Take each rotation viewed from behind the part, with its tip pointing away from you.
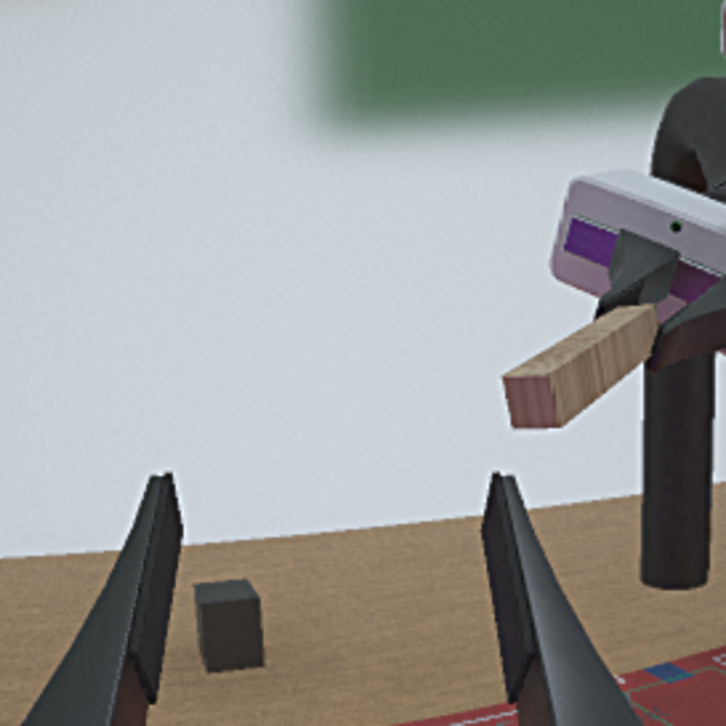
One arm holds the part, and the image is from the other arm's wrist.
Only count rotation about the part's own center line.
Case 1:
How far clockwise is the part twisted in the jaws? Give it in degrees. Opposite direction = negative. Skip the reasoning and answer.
+28
